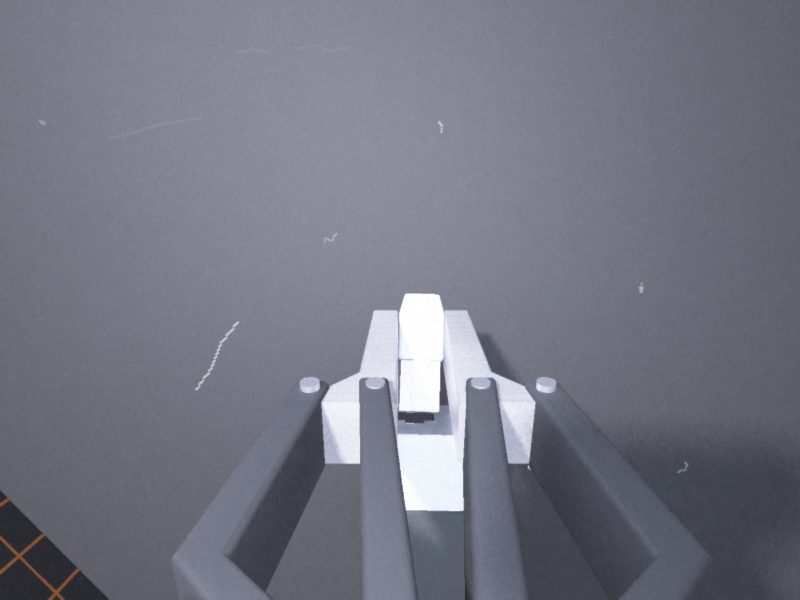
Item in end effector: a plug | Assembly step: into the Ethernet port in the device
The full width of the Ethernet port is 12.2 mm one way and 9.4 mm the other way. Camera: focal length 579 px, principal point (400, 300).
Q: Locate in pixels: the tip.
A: (418, 411)
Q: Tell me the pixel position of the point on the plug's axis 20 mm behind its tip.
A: (420, 345)
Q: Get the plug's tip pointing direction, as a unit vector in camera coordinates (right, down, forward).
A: [-0.04, 0.98, -0.22]
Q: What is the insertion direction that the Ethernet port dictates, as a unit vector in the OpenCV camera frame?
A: [-0.02, 0.99, 0.15]
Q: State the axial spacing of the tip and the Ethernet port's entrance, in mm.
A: 3.6 mm
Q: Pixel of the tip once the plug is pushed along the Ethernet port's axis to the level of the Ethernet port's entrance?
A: (418, 422)
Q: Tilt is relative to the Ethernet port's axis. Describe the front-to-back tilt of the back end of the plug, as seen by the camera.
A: Leaning away from the camera
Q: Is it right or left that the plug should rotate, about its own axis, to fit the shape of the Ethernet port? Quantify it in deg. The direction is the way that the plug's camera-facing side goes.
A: Left, 1°
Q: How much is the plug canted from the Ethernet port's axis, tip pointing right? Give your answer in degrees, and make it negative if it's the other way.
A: -1
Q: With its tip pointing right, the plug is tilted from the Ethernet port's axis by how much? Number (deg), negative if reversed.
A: -1
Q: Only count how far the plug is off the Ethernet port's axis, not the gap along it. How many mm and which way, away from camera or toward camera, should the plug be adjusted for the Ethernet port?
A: 5.6 mm away from the camera.
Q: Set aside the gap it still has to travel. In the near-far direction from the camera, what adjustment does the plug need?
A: Move it farther from the camera.
